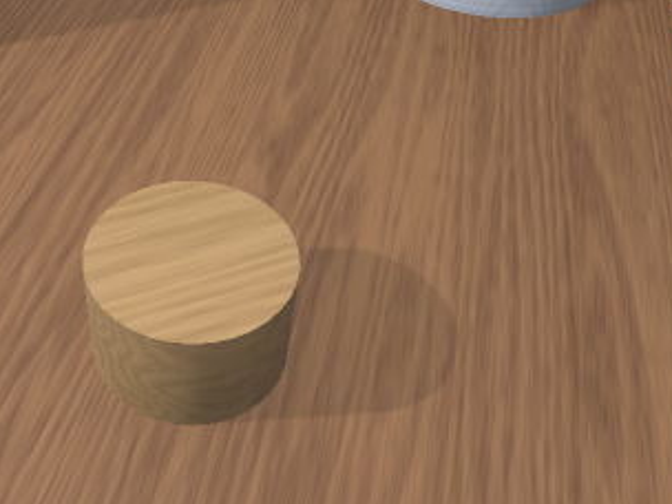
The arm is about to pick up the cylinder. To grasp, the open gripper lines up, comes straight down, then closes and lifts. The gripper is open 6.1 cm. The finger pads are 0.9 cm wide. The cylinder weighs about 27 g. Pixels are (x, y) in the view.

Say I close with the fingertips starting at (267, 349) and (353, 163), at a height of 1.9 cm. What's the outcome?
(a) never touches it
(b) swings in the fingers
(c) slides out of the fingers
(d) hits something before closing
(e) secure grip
d
